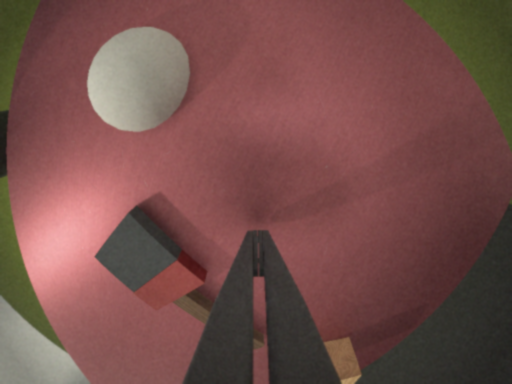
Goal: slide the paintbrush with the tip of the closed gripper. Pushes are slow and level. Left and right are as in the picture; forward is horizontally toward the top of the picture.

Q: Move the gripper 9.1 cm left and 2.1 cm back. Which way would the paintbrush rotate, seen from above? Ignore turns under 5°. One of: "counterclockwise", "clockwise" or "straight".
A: counterclockwise
